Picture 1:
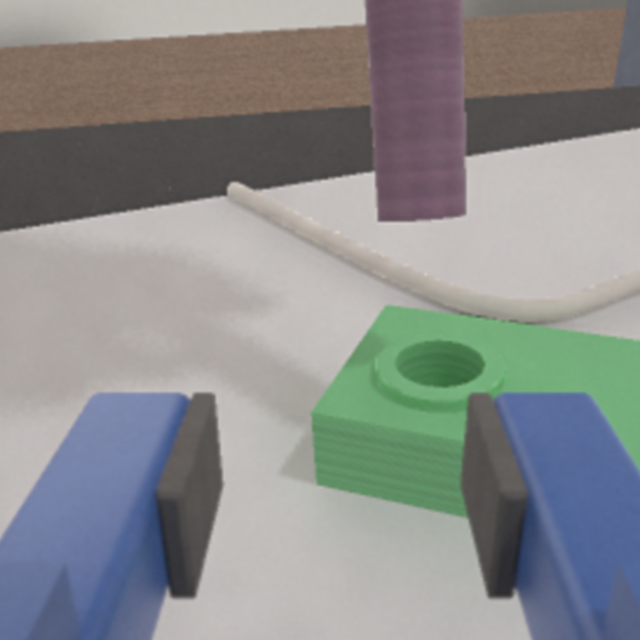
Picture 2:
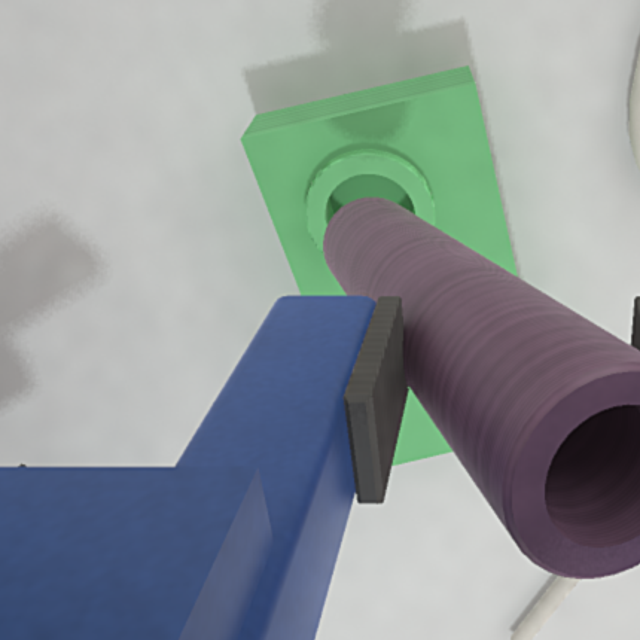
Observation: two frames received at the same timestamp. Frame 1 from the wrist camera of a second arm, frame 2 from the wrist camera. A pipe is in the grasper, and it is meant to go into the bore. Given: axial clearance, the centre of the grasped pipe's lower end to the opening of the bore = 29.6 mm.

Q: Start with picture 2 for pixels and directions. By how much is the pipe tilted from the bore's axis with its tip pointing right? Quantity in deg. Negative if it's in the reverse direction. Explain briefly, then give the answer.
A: Tip at (372,246)
50 mm back along its center line: (455,324)
If it were straight, that would be at (358,413)
The difference has a component of 86.2 px right
At about 8.63 px/mm, that's 86.2 / 8.63 = 10.0 mm
Its back end leans asin(10.0 / 50) = 12° that way, so its tip points left
So: -12

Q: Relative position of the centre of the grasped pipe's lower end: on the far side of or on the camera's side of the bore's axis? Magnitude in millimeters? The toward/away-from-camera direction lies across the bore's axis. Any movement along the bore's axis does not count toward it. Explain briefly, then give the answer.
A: Picture 2: tip at (372,246), bore at (370,217)
Picture 1: tip at (421,217), bore at (439,362)
Let g be the gap along the axis, d the offset away from picture 2's camera, and s the offset to the right in picture 2
s ≈ 0.8 mm
In picture 2 it looks 4.9 mm out along the axis: 0.36 g + 0.93 d - 0.01 s = 4.9
In picture 1 it looks 27.4 mm out along the axis: 0.85 g - 0.3 d + 0.43 s = 27.4
Solving: g = 29.6 mm, d = -6.2 mm
So: 6.2 mm to the camera's side

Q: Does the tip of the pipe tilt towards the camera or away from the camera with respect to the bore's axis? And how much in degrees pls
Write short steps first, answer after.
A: Tip at (372,246)
50 mm back along its center line: (455,324)
If it were straight, that would be at (358,413)
The difference has a component of 85.9 px towards the camera
At about 7.28 px/mm, that's 85.9 / 7.28 = 11.8 mm
Its back end leans asin(11.8 / 50) = 14° that way, so its tip points away from the camera
So: 14° away
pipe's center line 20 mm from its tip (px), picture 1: (417,103)
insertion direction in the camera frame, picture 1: [0.04, 0.79, 0.61]
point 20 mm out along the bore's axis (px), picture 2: (367,255)
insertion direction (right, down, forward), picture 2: [-0.13, -0.50, 0.85]
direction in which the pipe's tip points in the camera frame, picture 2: [-0.36, -0.29, 0.89]
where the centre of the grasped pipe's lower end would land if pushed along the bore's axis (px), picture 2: (377,189)
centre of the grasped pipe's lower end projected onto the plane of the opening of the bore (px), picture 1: (418,351)

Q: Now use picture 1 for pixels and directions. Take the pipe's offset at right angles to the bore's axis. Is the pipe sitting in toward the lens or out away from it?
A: out

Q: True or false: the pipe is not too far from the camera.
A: False
